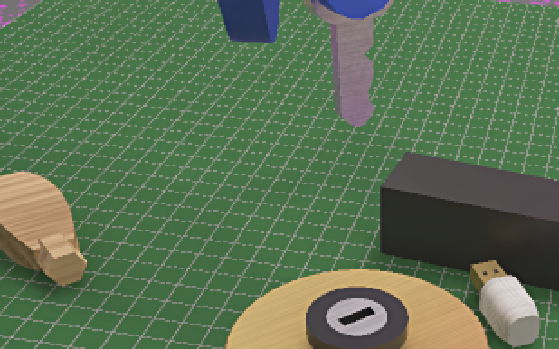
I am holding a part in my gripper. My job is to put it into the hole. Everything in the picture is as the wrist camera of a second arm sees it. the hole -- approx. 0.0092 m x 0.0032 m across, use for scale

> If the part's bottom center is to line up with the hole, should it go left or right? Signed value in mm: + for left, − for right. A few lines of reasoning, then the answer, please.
Bottom at (356, 124), hole at (357, 316)
Gap along the axis ≈ 49.3 mm
Pushed straight in, it lands at (359, 311)
Its miss has a component of 2.3 px right
Scale that way ≈ 4.16 px/mm
Offset = 2.3 / 4.16 = 0.6 mm
=> 0.6

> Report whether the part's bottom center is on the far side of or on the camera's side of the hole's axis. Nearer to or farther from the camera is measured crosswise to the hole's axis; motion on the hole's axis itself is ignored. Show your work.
Bottom at (356, 124), hole at (357, 316)
Gap along the axis ≈ 49.3 mm
Pushed straight in, it lands at (359, 311)
Its miss has a component of 5.1 px away from the camera
Scale that way ≈ 2.51 px/mm
Offset = 5.1 / 2.51 = 2.0 mm
=> far side

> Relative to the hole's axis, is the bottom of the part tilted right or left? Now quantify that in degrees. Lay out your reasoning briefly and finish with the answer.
Bottom at (356, 124)
20 mm back along its center line: (352, 27)
If it were straight, that would be at (355, 30)
The difference has a component of 2.5 px left
At about 5.1 px/mm, that's 2.5 / 5.1 = 0.5 mm
Its upper end leans asin(0.5 / 20) = 1° that way, so its bottom points right
=> right, 1°

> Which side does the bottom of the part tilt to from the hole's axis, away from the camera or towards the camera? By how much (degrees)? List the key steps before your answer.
If it were straight, the part would be seen about 64° from end-on
It's seen about 69° from end-on
Its upper end leans 69 - 64 = 5° away from the camera, so its bottom points towards the camera
=> towards, 5°
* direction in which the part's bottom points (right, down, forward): [-0.02, 0.83, 0.55]
